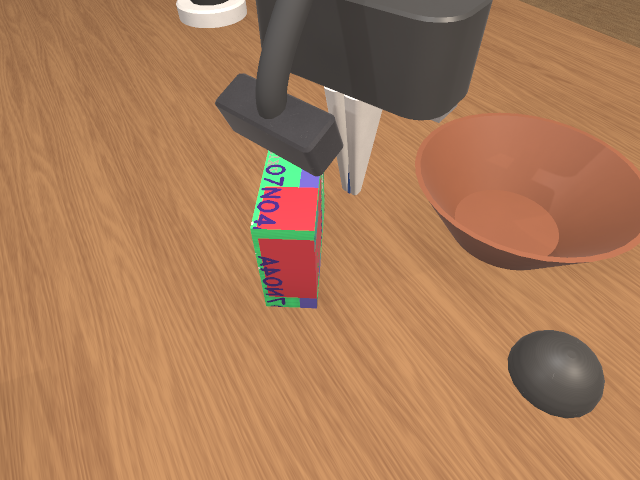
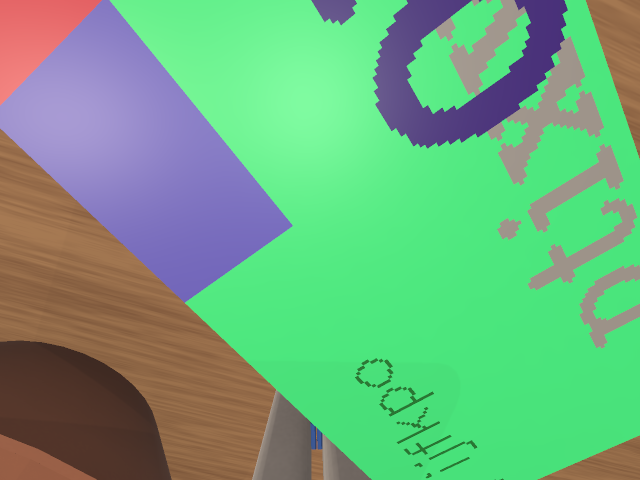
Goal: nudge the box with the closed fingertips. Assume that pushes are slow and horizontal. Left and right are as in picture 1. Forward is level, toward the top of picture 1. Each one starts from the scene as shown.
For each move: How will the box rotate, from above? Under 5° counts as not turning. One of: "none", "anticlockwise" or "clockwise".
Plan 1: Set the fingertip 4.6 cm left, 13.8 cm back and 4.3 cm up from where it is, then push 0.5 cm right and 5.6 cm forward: none
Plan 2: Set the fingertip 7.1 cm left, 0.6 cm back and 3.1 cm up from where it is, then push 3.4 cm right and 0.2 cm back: clockwise
